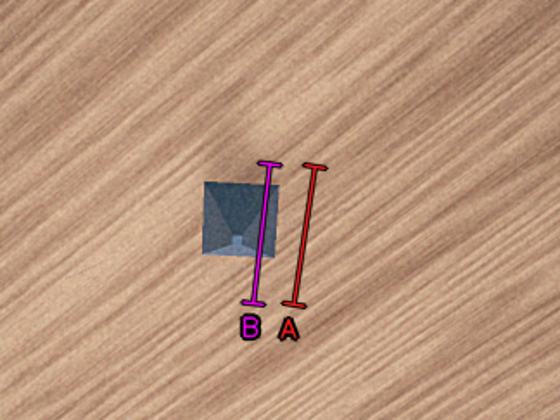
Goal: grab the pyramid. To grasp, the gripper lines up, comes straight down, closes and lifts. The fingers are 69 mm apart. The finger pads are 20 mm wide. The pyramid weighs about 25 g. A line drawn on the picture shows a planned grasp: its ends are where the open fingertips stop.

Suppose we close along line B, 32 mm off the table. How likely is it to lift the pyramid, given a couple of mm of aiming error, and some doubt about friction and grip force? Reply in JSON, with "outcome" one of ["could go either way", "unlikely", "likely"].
{"outcome": "likely"}
